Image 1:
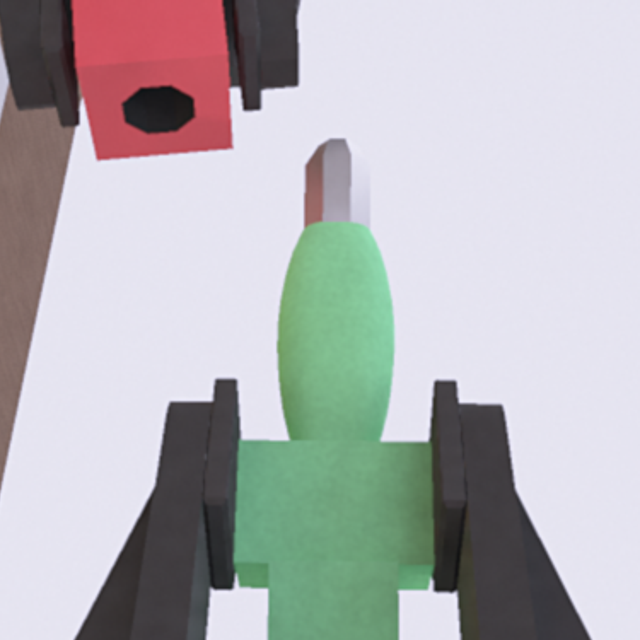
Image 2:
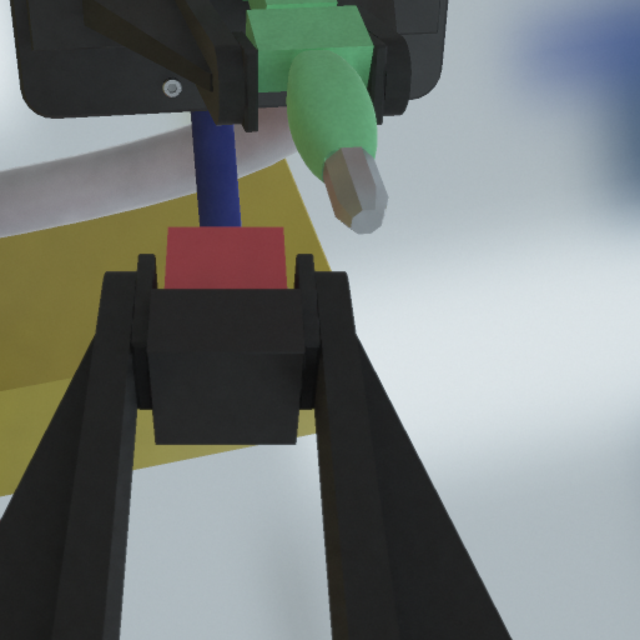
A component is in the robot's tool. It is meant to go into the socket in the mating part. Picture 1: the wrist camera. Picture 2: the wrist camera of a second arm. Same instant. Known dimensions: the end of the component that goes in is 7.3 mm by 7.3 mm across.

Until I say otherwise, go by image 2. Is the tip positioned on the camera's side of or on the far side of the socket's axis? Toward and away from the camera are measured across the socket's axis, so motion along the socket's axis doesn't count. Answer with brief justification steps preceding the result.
Tip at (366, 222), socket at (225, 268)
Gap along the axis ≈ 2.4 mm
Pushed straight in, it lands at (368, 233)
Its miss has a component of 23.8 px towards the camera
Scale that way ≈ 5.27 px/mm
Offset = 23.8 / 5.27 = 4.5 mm
Answer: camera's side
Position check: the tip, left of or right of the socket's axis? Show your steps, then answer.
Tip at (366, 222), socket at (225, 268)
Gap along the axis ≈ 2.4 mm
Pushed straight in, it lands at (368, 233)
Its miss has a component of 145.0 px right
Scale that way ≈ 7.18 px/mm
Offset = 145.0 / 7.18 = 20.2 mm
Answer: right
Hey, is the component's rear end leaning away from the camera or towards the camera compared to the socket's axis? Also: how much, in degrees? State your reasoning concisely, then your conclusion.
Tip at (366, 222)
50 mm back along its center line: (300, 31)
If it were straight, that would be at (338, 31)
The difference has a component of 5.0 px towards the camera
At about 5.21 px/mm, that's 5.0 / 5.21 = 1.0 mm
Its rear end leans asin(1.0 / 50) = 1° that way, so its tip points away from the camera
Answer: 1° towards
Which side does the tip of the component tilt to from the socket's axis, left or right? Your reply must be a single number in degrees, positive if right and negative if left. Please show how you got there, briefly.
Tip at (366, 222)
50 mm back along its center line: (300, 31)
If it were straight, that would be at (338, 31)
The difference has a component of 37.6 px left
At about 5.79 px/mm, that's 37.6 / 5.79 = 6.5 mm
Its rear end leans asin(6.5 / 50) = 7° that way, so its tip points right
Answer: 7
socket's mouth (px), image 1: (159, 110)
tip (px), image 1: (337, 150)
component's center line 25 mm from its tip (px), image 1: (335, 343)
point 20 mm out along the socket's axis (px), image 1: (172, 265)
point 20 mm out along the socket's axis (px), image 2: (225, 179)
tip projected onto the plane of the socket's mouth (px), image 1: (335, 133)
